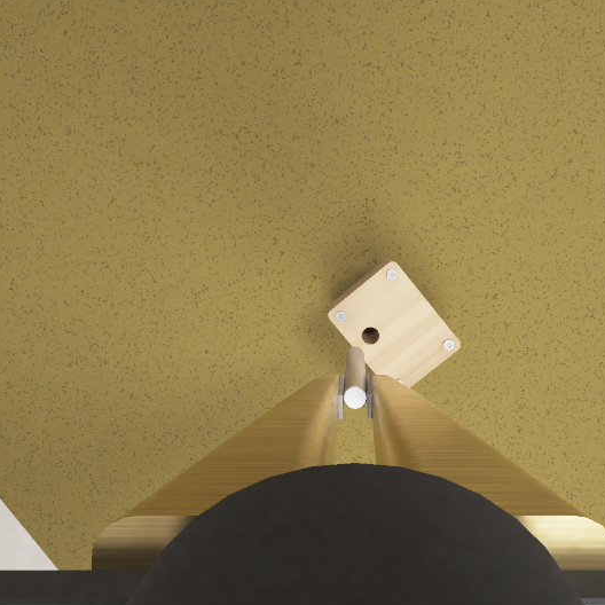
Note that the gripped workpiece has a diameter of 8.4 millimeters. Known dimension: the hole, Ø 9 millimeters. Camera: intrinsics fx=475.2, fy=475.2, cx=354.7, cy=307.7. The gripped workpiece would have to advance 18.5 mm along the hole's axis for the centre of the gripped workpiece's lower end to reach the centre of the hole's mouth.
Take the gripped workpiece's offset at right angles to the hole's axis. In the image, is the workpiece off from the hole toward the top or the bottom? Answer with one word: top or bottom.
bottom
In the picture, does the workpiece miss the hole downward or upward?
It misses downward in the picture.
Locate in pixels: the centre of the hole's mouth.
[370, 335]
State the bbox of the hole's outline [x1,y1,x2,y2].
[361, 327, 379, 344]
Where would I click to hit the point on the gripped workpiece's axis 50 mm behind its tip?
[355, 385]
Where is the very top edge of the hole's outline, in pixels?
[370, 327]
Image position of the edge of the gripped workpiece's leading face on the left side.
[347, 354]
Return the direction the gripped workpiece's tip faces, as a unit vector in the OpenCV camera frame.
[0.00, -0.13, 0.99]
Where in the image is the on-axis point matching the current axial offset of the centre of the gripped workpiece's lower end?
[371, 343]
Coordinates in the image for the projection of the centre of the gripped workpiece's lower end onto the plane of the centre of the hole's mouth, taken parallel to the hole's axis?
[355, 346]
